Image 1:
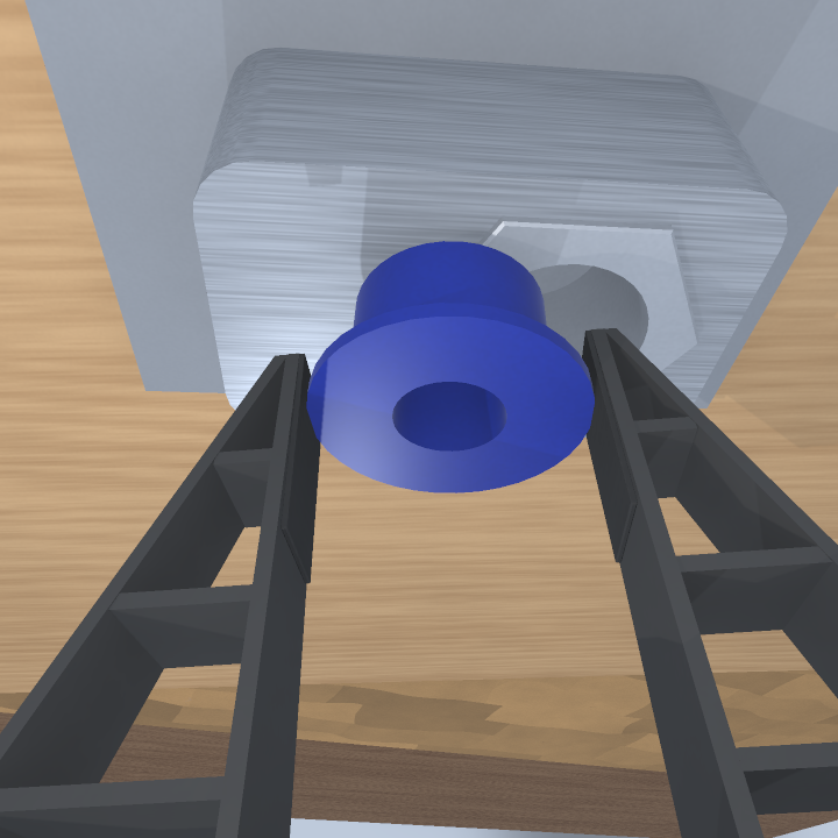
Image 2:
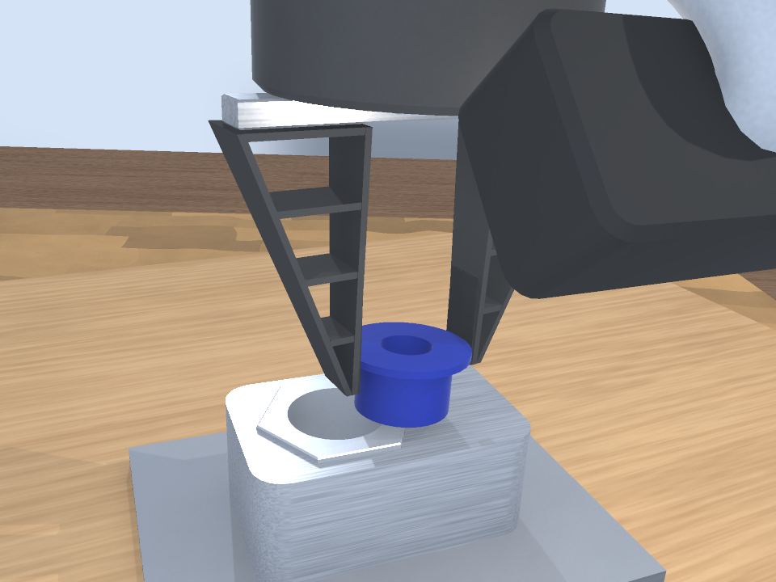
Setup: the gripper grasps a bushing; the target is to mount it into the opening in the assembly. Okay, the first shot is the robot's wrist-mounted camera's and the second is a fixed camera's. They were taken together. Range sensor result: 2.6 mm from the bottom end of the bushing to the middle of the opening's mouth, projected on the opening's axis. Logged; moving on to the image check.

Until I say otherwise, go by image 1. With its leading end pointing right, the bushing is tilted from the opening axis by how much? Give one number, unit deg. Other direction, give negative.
4
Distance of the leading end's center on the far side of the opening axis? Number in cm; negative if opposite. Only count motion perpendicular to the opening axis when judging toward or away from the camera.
-1.01
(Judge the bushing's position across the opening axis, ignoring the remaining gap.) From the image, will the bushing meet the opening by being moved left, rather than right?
No
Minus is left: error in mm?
-14.3 mm
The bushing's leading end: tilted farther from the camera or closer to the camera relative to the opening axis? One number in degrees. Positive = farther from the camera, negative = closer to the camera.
-2
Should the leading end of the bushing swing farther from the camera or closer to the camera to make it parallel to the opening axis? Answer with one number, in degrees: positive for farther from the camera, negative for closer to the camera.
2
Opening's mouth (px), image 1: [555, 338]
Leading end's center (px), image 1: [449, 316]
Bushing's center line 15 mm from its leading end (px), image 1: [449, 401]
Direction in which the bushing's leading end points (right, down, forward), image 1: [0.03, -0.80, 0.61]
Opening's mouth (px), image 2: [336, 412]
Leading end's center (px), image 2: [401, 404]
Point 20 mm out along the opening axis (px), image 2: [338, 346]
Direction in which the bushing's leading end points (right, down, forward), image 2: [-0.07, 0.95, 0.30]
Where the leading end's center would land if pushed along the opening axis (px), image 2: [400, 413]
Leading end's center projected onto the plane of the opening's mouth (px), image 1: [448, 304]
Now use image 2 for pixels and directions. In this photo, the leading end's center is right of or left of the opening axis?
Right
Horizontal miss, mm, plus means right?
17.5 mm
